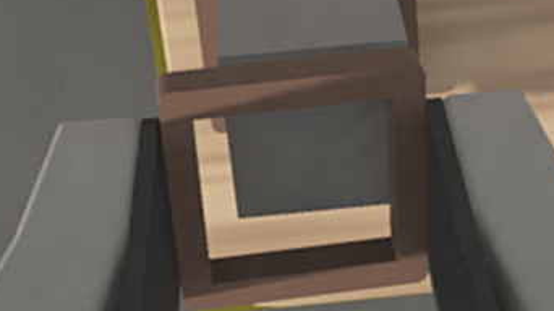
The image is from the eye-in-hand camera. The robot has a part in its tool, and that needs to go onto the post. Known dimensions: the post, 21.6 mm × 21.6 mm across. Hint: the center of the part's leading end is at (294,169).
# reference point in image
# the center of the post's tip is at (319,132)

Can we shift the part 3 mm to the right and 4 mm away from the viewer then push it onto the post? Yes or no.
No. That move goes the wrong way. Tilt the part's back end 5 deg to the left, pivoting on its leading end. Shift the part 3 mm to the right and 4 mm toward the viewer. Then slide it straight on.

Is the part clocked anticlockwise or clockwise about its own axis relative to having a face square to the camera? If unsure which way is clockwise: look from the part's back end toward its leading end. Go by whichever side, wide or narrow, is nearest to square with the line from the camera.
Clockwise
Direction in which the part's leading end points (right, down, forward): [-0.16, -0.53, 0.84]
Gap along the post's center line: 2 mm
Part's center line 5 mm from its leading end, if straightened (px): (296,191)
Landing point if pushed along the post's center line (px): (294,162)
